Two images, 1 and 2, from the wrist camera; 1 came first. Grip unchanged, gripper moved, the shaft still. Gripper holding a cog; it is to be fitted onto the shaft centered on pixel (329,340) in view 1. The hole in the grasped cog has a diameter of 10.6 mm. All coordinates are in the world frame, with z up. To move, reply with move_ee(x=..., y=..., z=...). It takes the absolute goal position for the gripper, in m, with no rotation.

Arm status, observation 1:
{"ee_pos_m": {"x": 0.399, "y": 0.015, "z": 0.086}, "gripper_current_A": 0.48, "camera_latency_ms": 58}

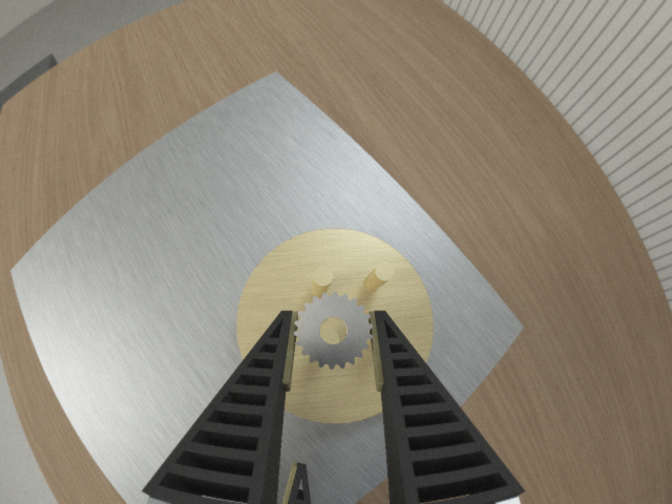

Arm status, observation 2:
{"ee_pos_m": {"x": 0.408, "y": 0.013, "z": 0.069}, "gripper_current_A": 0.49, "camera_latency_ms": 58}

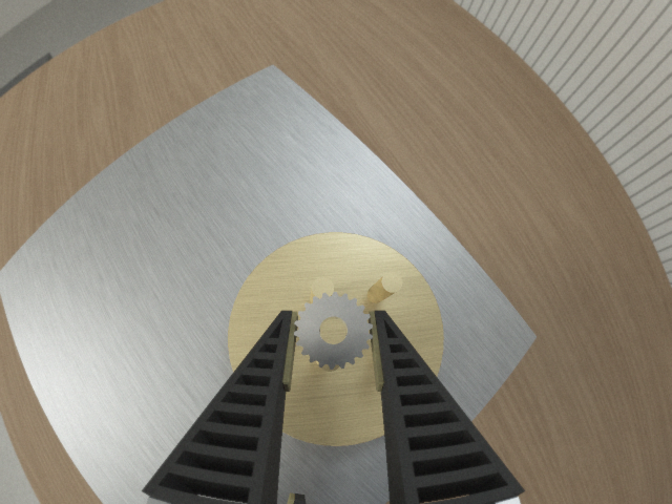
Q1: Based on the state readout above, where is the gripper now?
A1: {"x": 0.408, "y": 0.013, "z": 0.069}

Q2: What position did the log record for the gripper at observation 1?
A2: {"x": 0.399, "y": 0.015, "z": 0.086}

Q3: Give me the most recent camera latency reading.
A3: 58 ms
